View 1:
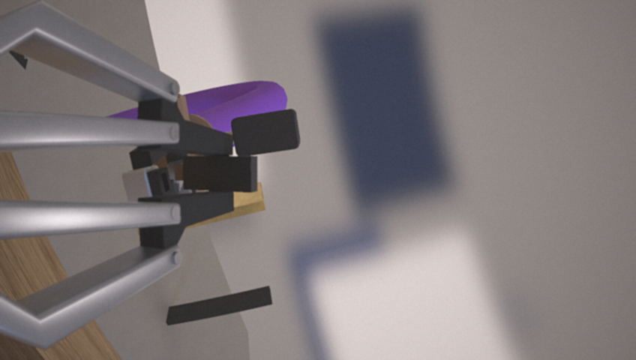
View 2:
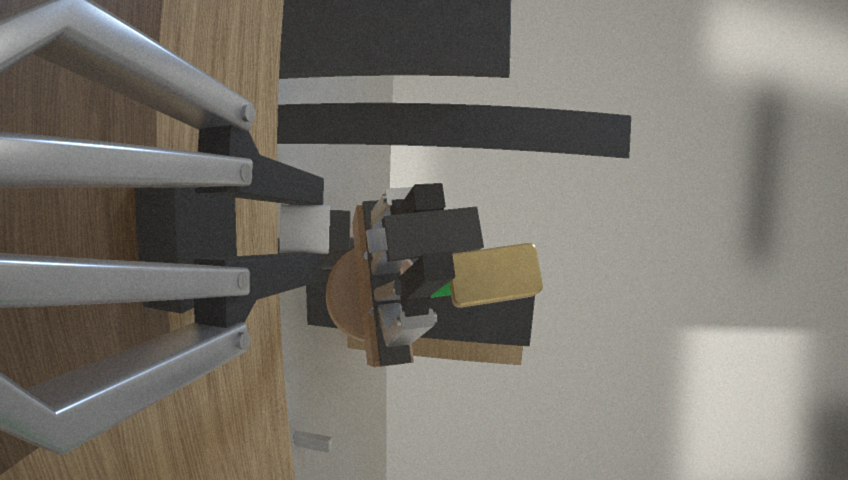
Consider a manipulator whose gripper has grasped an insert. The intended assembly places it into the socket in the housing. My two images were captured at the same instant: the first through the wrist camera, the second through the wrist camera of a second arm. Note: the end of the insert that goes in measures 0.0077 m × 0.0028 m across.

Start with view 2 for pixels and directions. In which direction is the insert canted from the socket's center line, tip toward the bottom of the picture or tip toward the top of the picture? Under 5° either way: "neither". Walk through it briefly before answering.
Tip at [367, 241]
30 mm back along its center line: [449, 231]
If it were straight, that would be at [449, 243]
The difference has a component of 11.2 px toward the top of the picture
At about 2.76 px/mm, that's 11.2 / 2.76 = 4.1 mm
Its tail end leans asin(4.1 / 30) = 8° that way, so its tip points toward the bottom of the picture
Final answer: down
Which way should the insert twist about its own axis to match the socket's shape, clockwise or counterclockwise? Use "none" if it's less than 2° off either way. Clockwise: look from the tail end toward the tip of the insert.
counterclockwise
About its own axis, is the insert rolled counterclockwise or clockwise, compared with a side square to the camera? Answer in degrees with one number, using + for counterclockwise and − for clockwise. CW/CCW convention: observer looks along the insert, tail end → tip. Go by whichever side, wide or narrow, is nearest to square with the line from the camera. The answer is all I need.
-8
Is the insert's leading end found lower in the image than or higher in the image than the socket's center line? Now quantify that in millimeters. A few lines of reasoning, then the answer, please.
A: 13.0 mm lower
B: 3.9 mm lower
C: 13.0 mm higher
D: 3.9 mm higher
Tip at [367, 241], socket at [348, 230]
Gap along the axis ≈ 6.5 mm
Pushed straight in, it lands at [349, 241]
Its miss has a component of 11.1 px toward the bottom of the picture
Scale that way ≈ 2.88 px/mm
Offset = 11.1 / 2.88 = 3.9 mm
Final answer: B
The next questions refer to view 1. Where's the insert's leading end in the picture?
[176, 172]
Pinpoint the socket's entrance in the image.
[165, 182]
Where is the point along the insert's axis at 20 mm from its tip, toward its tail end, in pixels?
[212, 173]
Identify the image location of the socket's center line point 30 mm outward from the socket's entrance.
[216, 175]
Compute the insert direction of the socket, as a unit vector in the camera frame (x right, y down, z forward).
[-0.95, 0.09, 0.29]
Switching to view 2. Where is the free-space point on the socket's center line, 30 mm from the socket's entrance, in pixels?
[431, 232]
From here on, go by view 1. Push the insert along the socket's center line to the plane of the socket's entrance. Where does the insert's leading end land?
[165, 173]
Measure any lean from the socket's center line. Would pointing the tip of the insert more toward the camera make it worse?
Yes
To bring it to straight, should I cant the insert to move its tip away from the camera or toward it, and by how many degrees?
Tip away from the camera, 3°
